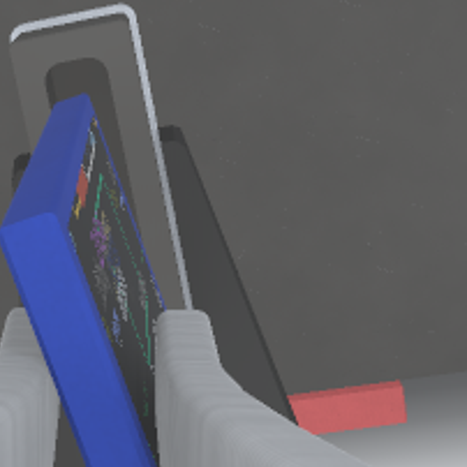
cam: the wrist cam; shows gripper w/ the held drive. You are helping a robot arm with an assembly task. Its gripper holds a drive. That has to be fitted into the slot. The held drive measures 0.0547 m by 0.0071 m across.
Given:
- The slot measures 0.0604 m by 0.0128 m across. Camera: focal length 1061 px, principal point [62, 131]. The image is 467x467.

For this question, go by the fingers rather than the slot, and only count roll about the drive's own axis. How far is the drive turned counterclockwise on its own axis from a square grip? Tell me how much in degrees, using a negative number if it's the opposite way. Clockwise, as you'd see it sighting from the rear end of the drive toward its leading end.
20
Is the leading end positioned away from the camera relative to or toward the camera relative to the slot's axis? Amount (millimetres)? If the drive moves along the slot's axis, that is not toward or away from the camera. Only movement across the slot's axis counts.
away, 2 mm
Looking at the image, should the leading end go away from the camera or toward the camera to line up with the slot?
toward
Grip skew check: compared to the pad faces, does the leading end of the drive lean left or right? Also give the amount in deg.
right, 1°
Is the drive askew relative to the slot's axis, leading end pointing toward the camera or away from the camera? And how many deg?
0°
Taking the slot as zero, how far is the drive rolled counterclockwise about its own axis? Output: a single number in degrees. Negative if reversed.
8
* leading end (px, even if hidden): [117, 228]
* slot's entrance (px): [102, 204]
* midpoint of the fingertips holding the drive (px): [107, 360]
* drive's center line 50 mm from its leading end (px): [112, 324]
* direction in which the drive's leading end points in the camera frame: [0.07, -0.19, 0.98]
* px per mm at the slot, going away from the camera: 4.7
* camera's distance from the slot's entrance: 21.8 cm
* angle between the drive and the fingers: 1°
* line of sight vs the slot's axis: 15°
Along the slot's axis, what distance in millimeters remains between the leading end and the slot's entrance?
Hard to tell when looking along the axis: roughly 3 to 26 mm. A look from the side would settle it.
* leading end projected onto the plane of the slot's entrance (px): [118, 212]
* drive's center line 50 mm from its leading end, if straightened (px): [116, 323]
